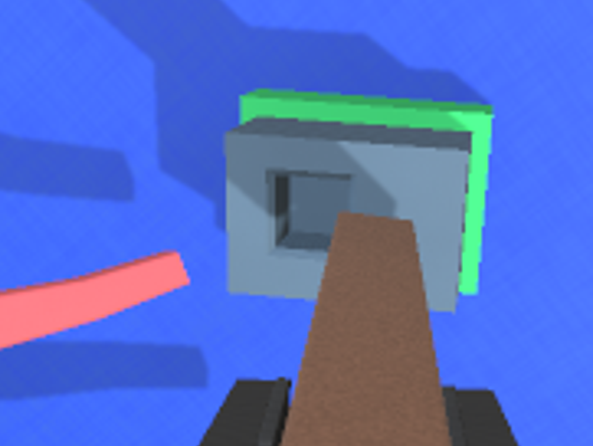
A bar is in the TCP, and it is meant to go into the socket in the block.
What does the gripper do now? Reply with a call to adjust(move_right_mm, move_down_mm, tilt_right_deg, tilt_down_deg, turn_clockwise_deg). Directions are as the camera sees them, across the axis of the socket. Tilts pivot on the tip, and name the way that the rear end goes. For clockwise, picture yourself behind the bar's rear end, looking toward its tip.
adjust(-18.2, -6.9, -7, 3, -5)
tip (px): (371, 253)
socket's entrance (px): (310, 216)
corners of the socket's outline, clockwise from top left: (273, 176), (348, 181), (346, 255), (273, 249)
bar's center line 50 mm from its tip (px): (368, 310)
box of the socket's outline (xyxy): [273, 176, 348, 255]
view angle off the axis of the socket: 18 deg
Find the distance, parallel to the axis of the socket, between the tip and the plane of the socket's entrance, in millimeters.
Hard to tell at this size: roughly 0 to 14 mm. A closer look would settle it.
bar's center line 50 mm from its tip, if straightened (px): (338, 320)
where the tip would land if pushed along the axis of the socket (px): (376, 242)
